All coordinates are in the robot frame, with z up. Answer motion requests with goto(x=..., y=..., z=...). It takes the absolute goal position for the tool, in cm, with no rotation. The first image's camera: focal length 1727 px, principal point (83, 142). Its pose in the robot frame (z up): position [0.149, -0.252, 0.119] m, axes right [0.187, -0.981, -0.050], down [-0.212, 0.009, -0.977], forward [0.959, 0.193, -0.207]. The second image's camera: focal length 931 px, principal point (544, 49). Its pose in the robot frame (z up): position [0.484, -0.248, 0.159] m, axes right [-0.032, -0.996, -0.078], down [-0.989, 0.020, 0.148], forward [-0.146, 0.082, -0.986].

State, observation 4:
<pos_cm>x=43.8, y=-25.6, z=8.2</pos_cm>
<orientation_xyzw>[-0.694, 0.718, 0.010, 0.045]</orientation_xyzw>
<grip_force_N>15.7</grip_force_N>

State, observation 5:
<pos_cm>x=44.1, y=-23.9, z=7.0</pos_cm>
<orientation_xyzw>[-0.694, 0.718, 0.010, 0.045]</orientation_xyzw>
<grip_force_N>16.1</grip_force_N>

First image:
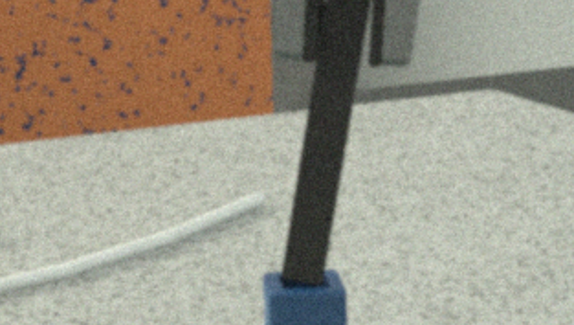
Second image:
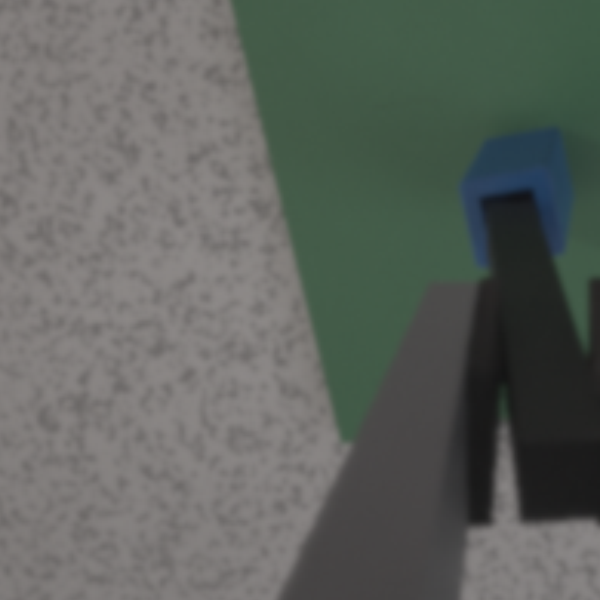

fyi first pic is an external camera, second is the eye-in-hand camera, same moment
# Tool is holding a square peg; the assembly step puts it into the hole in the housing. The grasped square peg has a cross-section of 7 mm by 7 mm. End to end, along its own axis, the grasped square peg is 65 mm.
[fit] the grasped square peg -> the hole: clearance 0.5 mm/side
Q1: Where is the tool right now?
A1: x=44.1, y=-23.9, z=7.0
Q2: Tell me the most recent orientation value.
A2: [-0.694, 0.718, 0.010, 0.045]
